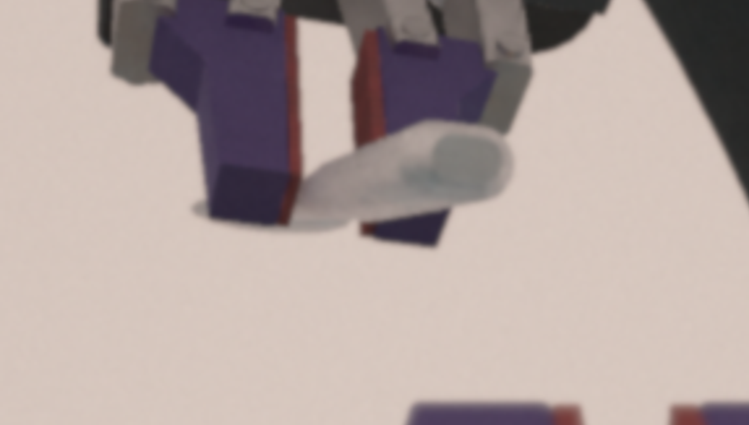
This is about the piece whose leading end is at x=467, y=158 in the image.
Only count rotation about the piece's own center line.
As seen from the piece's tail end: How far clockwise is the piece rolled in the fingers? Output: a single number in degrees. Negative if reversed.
2
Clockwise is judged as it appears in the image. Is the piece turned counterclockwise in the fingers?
yes
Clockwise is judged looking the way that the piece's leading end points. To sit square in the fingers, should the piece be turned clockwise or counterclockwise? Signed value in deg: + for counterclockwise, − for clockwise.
2
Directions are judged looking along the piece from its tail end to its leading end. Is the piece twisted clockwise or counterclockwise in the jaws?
clockwise
